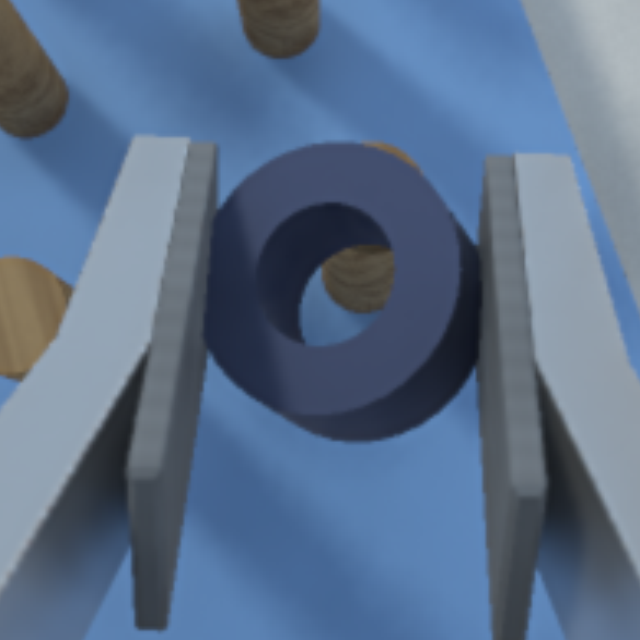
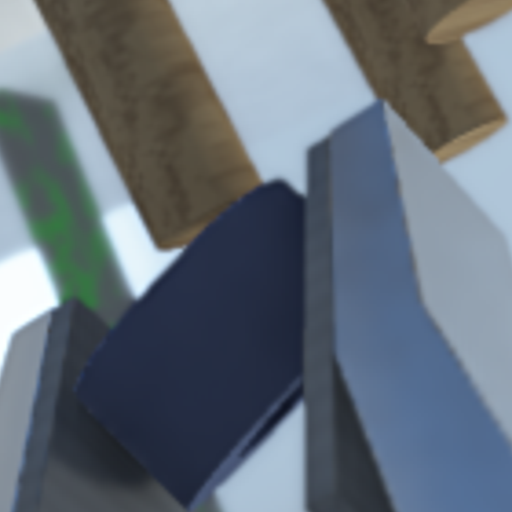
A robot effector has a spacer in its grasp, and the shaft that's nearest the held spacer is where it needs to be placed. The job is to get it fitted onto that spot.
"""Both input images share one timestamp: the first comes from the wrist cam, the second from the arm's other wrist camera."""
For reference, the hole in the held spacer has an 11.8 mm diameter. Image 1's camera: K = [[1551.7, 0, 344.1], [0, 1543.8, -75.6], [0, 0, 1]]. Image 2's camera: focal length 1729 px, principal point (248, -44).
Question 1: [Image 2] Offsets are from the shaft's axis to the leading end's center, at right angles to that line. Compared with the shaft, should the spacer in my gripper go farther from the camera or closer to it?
It should go farther from the camera.
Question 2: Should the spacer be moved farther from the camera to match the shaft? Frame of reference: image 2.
Yes
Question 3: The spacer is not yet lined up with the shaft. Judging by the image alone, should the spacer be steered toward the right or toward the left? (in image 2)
Toward the right
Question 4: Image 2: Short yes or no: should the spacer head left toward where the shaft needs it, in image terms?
No
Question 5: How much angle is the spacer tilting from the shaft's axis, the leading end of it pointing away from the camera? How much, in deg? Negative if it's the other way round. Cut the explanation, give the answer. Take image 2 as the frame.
0.0
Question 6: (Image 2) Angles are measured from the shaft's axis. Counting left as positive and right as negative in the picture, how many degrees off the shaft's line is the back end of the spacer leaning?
-19.1°
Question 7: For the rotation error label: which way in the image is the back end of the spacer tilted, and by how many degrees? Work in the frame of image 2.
Right, 19.1°
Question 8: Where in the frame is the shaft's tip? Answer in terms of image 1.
(372, 197)
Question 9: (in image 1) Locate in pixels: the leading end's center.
(364, 310)
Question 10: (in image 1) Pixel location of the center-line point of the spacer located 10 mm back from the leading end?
(330, 278)
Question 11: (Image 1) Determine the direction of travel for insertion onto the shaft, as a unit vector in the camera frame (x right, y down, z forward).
[0.00, 0.34, 0.94]
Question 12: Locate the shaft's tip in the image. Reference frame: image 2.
(212, 222)
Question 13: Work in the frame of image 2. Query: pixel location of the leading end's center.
(181, 285)
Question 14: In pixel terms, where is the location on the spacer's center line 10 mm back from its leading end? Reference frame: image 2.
(276, 379)
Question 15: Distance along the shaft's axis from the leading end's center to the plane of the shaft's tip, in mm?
5.0 mm
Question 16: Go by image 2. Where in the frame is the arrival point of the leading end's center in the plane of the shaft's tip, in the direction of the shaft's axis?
(152, 226)
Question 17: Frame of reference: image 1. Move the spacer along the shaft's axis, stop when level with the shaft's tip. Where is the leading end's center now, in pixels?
(363, 315)
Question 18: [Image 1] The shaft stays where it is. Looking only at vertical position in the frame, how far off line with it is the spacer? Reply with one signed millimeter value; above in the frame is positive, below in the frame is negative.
-10.7 mm
